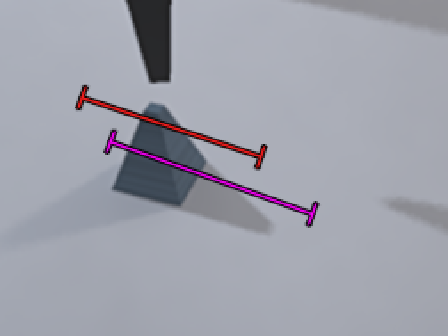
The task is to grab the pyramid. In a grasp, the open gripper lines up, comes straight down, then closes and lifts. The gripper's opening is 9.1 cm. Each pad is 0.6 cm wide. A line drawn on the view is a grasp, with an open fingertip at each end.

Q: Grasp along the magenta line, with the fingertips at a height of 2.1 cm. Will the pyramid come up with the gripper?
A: No.
